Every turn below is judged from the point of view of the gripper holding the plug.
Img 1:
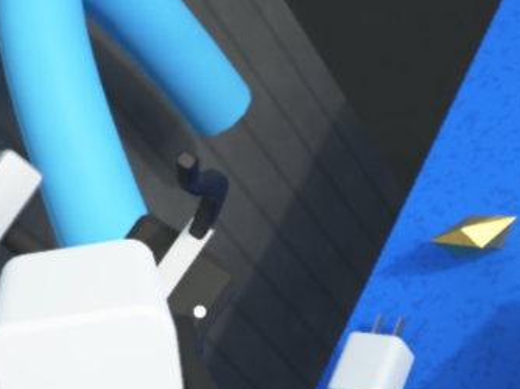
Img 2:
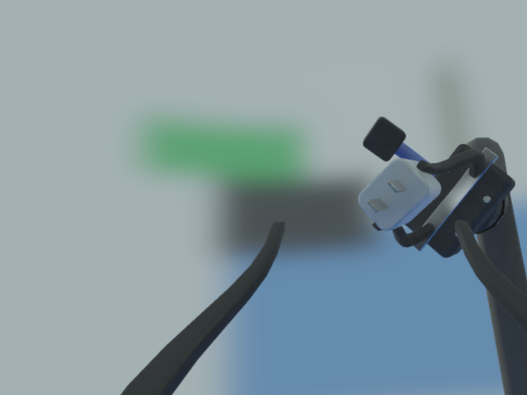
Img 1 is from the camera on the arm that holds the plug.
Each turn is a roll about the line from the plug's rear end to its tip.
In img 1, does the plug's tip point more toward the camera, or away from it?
away
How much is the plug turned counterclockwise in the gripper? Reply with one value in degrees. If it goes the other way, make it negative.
9
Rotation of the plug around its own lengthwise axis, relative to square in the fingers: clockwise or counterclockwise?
counterclockwise
